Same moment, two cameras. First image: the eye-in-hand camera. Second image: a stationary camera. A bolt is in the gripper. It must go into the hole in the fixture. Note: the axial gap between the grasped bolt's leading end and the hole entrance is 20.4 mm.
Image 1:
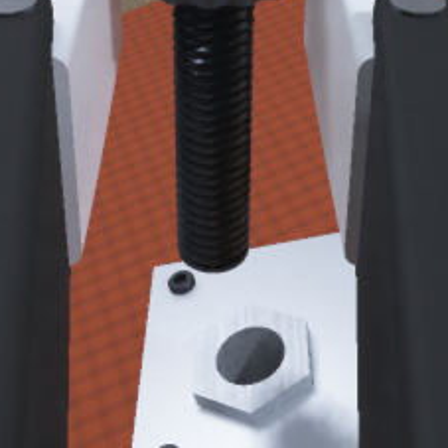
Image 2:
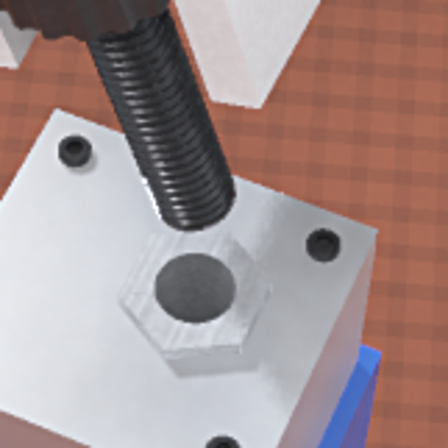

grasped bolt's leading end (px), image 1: [213, 249]
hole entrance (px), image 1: [250, 355]
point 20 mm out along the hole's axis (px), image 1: [213, 252]
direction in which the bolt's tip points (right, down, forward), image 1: [0.00, 0.91, 0.42]
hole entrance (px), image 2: [195, 287]
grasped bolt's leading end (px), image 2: [197, 200]
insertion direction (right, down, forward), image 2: [-0.01, 0.55, 0.84]
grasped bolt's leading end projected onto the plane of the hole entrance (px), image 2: [194, 288]
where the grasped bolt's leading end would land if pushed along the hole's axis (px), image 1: [250, 354]
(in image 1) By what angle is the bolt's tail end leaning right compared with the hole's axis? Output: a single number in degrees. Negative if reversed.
15
